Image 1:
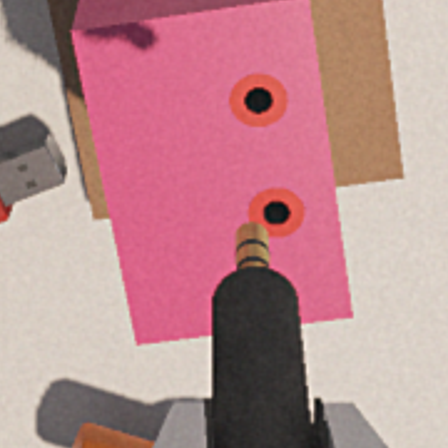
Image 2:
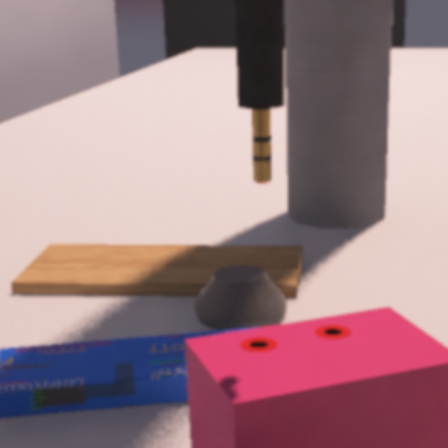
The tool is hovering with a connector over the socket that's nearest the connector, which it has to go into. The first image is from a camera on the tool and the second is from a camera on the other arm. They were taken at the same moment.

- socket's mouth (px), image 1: (258, 100)
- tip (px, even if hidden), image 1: (251, 234)
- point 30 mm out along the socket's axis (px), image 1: (267, 211)
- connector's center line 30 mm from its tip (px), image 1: (260, 401)
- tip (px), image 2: (262, 182)
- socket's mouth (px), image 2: (258, 344)
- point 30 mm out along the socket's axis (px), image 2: (255, 198)
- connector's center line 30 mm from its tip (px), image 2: (259, 11)
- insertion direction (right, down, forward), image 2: [0.02, 0.93, 0.36]
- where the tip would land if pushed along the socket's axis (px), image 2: (265, 347)
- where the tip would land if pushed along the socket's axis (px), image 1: (244, 107)
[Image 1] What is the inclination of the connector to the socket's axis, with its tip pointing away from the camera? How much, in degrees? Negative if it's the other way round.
0.0
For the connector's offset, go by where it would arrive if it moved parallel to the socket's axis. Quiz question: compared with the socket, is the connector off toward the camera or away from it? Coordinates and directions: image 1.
Away from it
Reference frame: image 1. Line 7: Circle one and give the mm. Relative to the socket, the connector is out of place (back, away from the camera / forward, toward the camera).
Back, away from the camera, 1 mm
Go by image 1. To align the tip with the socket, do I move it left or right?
right
